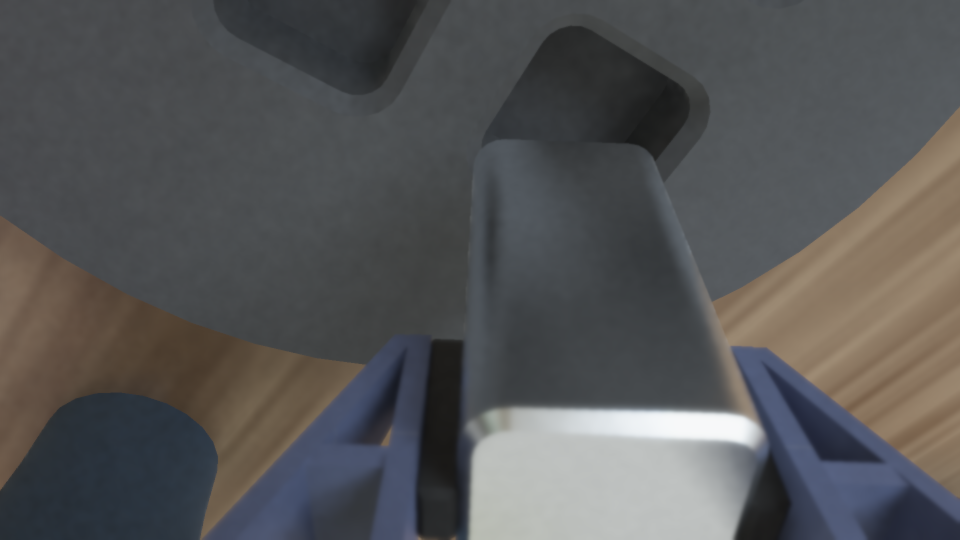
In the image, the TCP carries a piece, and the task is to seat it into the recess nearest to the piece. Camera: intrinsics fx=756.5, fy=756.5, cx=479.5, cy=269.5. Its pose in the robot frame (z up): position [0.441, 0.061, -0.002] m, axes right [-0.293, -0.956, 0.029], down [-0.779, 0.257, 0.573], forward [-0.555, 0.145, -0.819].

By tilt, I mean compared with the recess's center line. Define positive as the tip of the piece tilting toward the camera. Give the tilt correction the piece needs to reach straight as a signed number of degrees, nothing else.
2
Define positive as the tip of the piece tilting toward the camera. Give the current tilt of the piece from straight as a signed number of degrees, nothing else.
-2
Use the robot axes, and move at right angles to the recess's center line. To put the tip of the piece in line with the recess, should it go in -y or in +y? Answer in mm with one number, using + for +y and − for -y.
-5
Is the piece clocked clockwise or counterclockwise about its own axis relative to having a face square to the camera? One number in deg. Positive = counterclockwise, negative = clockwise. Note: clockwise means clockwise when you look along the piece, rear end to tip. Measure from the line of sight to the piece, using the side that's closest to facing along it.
-12
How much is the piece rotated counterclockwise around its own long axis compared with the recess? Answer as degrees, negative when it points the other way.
29
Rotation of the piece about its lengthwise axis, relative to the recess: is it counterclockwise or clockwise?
Counterclockwise
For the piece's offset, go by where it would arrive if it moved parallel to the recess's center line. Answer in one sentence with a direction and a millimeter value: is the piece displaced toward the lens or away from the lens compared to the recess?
It is displaced 2 mm away from the lens.
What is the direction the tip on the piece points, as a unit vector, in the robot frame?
[-0.04, -0.04, -1.00]
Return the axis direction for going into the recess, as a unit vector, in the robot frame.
[0.00, 0.00, -1.00]
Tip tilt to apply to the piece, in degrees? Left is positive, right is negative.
+2°
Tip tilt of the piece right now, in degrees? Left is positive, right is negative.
-2°
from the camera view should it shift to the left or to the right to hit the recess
to the right
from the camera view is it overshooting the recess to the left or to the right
to the left
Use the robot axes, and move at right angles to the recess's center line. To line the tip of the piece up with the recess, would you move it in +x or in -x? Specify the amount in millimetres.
+x, 2 mm
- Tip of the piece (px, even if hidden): (558, 218)
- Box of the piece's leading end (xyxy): [478, 143, 648, 285]
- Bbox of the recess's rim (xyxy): [469, 17, 708, 234]
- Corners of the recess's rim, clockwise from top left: (563, 17), (708, 105), (605, 234), (469, 164)
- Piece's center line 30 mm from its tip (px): (589, 438)
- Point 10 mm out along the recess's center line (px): (601, 178)
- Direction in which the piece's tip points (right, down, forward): [0.02, -0.55, 0.83]
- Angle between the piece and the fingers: 0°
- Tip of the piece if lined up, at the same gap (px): (604, 187)
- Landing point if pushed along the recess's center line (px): (546, 163)
